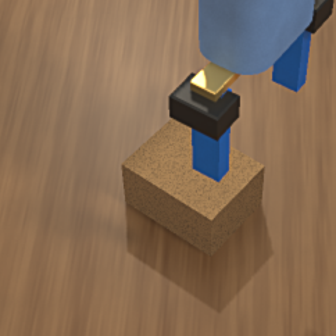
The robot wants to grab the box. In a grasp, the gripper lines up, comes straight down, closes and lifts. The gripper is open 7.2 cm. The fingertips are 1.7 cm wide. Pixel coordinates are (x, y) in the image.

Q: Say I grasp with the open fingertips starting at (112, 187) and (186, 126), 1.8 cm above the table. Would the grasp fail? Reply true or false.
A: false
